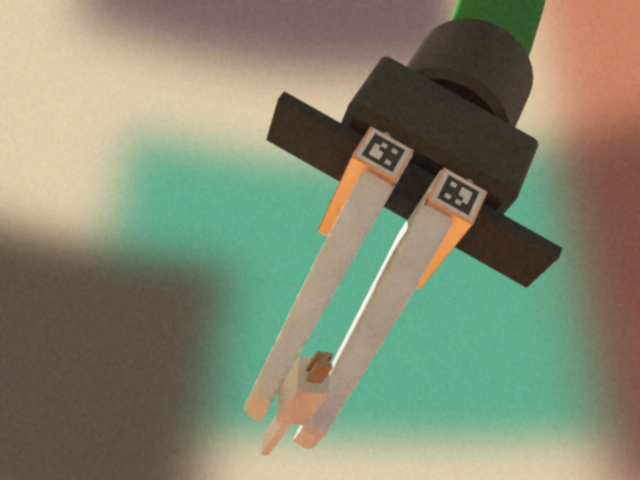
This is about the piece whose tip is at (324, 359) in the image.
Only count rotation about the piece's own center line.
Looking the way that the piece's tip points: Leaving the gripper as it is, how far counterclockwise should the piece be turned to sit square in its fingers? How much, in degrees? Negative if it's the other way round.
+25

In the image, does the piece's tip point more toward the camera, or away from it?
Toward

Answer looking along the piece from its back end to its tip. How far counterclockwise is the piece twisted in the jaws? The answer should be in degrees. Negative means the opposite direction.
-25

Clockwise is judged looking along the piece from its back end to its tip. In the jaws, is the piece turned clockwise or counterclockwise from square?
Clockwise

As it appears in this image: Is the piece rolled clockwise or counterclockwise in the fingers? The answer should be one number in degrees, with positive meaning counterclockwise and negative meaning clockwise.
+25
